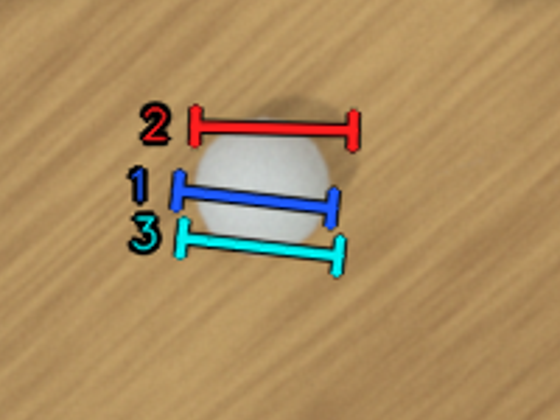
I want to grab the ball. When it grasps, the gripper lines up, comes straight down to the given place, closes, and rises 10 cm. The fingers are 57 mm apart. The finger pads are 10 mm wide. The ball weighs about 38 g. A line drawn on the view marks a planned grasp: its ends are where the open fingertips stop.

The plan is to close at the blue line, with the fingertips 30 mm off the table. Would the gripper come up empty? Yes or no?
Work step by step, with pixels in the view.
Open fingertips: (178, 190) and (332, 208)
Way in: clear.
The fingers overlap it by 19 mm from their tips.
Width at the pads: 47 mm
Once gripped, the pads press on it about 10° from head-on.
Weight: about 38 g
Center of mass: (262, 186), 4 mm horizontally from the middle of where it's gripped
The pads can hold that.
Answer: No
